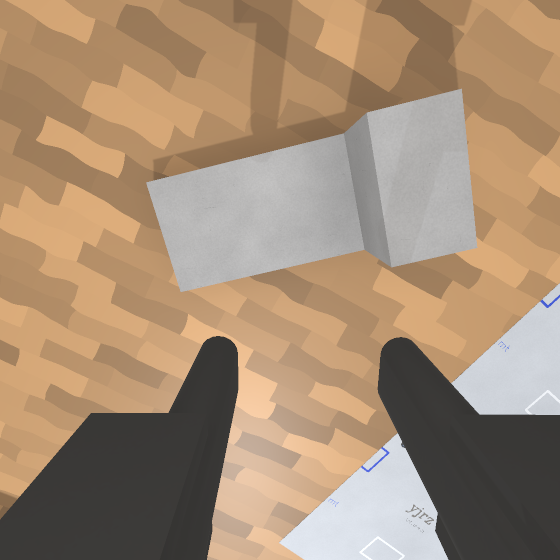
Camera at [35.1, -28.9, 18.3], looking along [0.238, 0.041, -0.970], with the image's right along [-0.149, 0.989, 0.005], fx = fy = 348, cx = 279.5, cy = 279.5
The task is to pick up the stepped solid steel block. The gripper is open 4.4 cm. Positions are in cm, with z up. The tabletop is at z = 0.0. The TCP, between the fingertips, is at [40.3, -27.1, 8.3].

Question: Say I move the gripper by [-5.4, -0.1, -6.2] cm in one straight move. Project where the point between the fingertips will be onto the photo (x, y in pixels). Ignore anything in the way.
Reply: [314, 193]

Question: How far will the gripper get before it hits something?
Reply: About 4.0 cm

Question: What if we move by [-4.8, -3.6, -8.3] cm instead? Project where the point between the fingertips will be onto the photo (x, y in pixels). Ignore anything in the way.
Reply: [241, 194]

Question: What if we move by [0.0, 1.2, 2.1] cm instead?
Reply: [360, 415]
